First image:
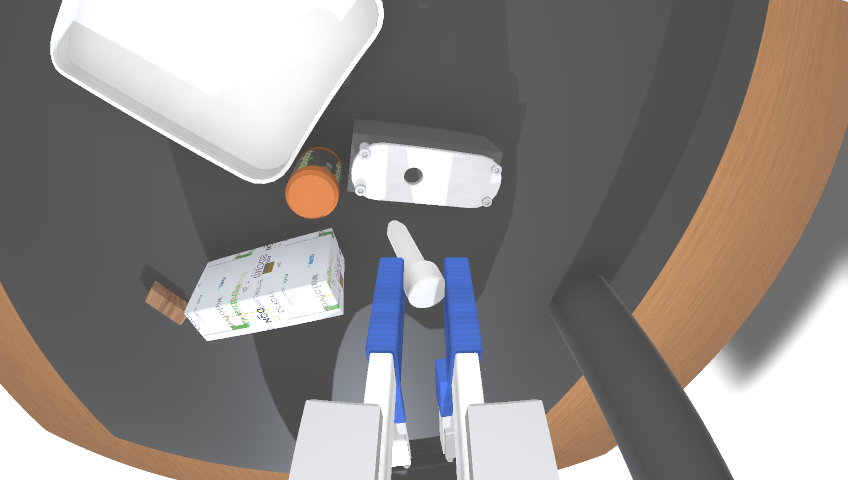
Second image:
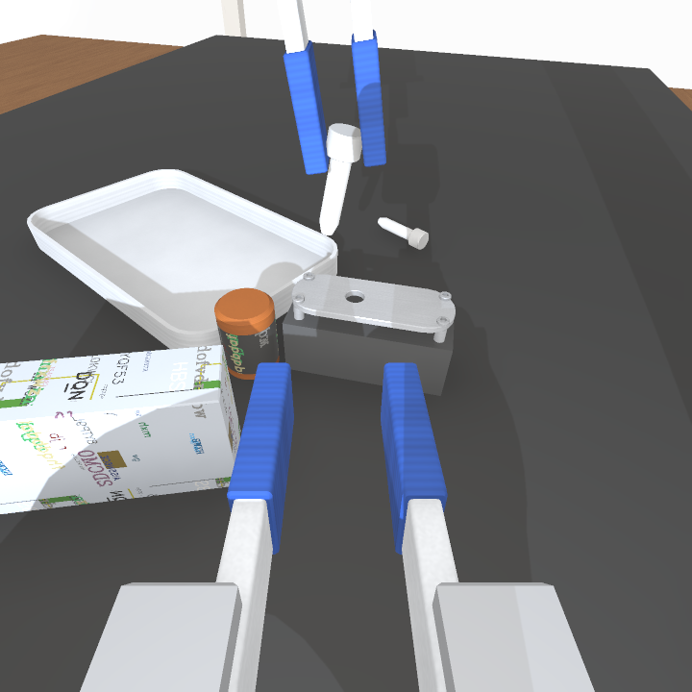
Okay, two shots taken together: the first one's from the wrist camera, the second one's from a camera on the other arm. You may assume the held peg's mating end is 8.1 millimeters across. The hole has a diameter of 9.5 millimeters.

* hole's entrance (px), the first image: (413, 176)
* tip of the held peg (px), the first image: (393, 225)
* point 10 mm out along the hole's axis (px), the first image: (416, 184)
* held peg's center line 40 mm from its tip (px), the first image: (426, 290)
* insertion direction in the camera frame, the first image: [-0.17, -0.56, 0.81]
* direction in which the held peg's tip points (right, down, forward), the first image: [-0.33, -0.54, 0.77]
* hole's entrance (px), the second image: (355, 296)
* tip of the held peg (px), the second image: (327, 232)
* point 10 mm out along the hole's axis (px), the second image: (355, 279)
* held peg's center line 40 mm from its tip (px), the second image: (346, 135)
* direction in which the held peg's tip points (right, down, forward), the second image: [-0.19, 0.71, 0.68]
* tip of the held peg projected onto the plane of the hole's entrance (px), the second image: (326, 301)
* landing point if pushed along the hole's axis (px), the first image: (387, 187)

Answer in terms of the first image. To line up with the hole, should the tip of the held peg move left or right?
right

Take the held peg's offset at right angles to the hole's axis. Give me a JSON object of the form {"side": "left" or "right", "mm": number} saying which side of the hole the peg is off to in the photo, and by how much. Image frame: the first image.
{"side": "left", "mm": 14.1}

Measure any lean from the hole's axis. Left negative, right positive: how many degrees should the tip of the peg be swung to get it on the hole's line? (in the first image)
9.4°

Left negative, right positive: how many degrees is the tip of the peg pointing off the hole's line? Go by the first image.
-9.4°

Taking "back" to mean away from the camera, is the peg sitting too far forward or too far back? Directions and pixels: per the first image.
too far back

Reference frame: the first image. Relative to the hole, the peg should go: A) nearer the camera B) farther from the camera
A

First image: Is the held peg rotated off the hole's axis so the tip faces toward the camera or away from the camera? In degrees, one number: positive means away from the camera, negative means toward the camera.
-2.5

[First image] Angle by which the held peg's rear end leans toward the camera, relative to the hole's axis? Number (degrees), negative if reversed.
-2.5

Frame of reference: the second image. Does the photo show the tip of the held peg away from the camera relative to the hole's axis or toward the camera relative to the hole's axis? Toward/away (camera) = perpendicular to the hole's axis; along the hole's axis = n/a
toward

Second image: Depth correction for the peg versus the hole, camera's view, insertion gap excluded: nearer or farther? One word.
farther

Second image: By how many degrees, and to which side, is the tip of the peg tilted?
9.7° to the left

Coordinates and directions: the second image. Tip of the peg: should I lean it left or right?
Right.
